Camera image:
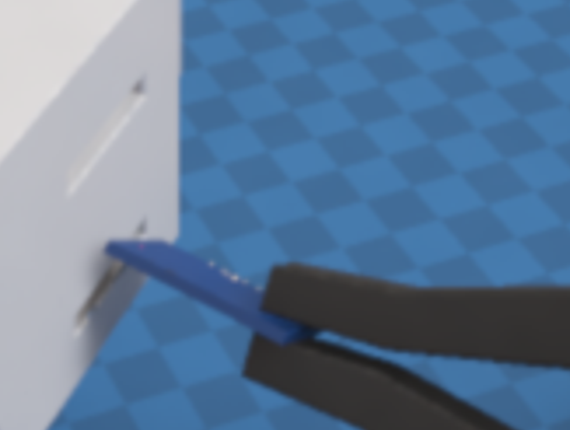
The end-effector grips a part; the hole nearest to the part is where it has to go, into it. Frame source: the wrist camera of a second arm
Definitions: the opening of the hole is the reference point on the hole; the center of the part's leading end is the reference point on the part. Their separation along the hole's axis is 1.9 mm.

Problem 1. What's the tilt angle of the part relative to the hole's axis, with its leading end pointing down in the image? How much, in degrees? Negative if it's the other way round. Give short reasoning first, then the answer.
Leading end at (132,244)
30 mm back along its center line: (295,327)
If it were straight, that would be at (306,299)
The difference has a component of 31.0 px down in the image
At about 6.43 px/mm, that's 31.0 / 6.43 = 4.8 mm
Its rear end leans asin(4.8 / 30) = 9° that way, so its leading end points up in the image
Final answer: -9
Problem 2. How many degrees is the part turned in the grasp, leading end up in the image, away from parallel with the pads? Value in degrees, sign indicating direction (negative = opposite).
9
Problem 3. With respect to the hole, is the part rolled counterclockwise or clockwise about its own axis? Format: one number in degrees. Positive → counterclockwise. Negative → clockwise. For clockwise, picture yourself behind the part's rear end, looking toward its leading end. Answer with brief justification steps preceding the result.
Across its leading end, its midline runs from (129,250) to (134,238)
Matched to the hole, that would run from (131,249) to (132,240)
So it's rolled about 39° clockwise
Final answer: -39
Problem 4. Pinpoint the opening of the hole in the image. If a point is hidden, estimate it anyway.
(112,274)
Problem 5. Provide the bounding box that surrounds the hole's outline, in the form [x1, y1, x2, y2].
[75, 217, 146, 334]
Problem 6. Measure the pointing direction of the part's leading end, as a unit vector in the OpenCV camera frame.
[-0.83, -0.43, 0.34]
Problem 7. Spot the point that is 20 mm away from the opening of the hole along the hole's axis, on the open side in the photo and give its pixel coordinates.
(225,310)
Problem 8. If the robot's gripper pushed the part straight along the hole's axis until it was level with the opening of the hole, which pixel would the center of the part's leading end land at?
(121,241)
